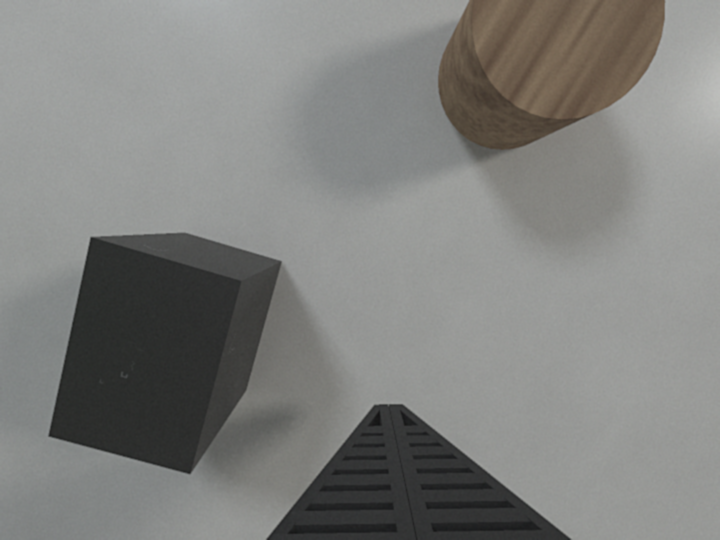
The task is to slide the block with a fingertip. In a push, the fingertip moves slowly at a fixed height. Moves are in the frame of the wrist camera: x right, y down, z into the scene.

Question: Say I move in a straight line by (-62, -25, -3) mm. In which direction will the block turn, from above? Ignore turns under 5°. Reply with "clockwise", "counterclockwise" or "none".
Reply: none

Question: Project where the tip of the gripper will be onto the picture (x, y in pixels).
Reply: (203, 342)

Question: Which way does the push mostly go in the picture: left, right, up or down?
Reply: left

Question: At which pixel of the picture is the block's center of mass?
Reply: (187, 332)
